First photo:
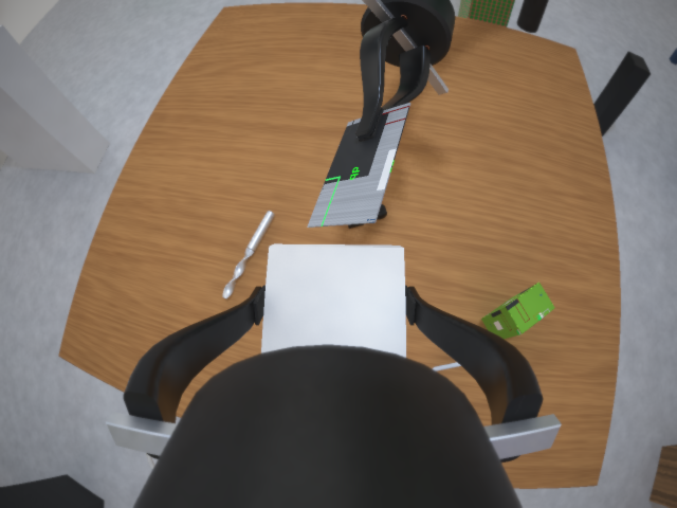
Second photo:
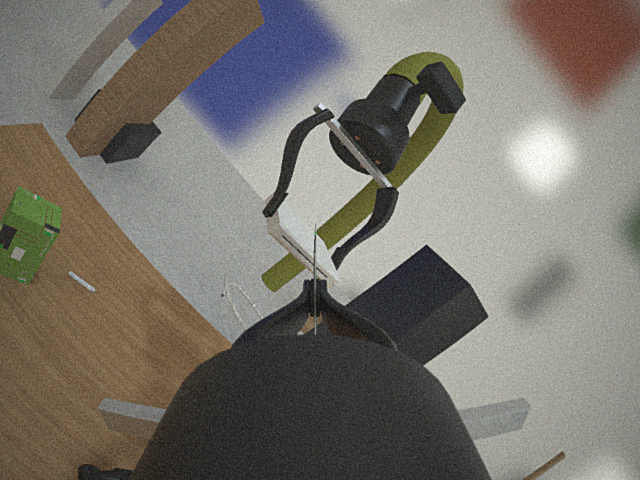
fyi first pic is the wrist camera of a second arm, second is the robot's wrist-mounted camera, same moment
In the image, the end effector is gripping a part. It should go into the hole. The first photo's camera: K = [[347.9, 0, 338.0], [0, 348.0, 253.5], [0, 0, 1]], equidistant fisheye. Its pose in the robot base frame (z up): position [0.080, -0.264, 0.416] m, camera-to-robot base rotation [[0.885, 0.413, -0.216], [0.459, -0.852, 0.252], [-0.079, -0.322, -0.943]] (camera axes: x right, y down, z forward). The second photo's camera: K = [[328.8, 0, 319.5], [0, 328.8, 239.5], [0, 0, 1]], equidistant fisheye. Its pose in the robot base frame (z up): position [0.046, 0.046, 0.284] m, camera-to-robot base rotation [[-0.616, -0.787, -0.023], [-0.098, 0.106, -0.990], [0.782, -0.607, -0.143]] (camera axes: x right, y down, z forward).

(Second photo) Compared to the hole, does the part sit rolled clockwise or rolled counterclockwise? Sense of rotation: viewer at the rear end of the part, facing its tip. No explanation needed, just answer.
Clockwise
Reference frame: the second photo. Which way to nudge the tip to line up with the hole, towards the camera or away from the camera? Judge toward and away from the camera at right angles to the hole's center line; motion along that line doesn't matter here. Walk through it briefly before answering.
The second photo: tip at [315, 257], hole at [305, 258]
The first photo: tip at [337, 225], hole at [338, 247]
Let g be the gap along the axis, d the offset away from the second photo's camera, and s the offset to the right in the second photo
s ≈ 7.7 mm
In the second photo it looks 2.0 mm out along the axis: 0.51 g + 0.86 d - 0.02 s = 2.0
In the first photo it looks 12.3 mm out along the axis: 0.94 g - 0.16 d + 0.3 s = 12.3
Solving: g = 10.0 mm, d = -3.4 mm
=> Away
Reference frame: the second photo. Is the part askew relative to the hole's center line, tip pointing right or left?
Right
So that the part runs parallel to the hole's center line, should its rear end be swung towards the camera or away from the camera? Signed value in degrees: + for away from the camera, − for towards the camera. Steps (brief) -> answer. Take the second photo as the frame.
Tip at [315, 257]
50 mm back along its center line: [315, 280]
If it were straight, that would be at [329, 295]
The difference has a component of 16.8 px towards the camera
At about 1.28 px/mm, that's 16.8 / 1.28 = 13.1 mm
Its rear end leans asin(13.1 / 50) = 15° that way, so its tip points away from the camera
=> 15
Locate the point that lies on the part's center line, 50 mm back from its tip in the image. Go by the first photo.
[362, 154]
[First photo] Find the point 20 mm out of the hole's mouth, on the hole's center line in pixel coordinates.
[339, 215]
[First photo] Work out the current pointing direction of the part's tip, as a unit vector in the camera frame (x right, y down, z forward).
[-0.31, 0.91, -0.28]
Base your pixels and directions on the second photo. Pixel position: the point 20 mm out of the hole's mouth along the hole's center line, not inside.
[309, 271]
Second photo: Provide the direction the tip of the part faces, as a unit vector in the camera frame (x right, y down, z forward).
[-0.01, -0.23, 0.97]
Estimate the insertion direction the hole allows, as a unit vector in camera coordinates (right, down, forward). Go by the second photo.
[-0.19, -0.44, 0.88]
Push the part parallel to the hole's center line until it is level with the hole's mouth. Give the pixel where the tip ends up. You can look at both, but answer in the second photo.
[313, 251]
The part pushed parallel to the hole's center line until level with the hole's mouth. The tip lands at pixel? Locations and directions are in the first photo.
[337, 242]
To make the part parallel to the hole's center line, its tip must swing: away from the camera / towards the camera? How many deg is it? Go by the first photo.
Towards, 1°
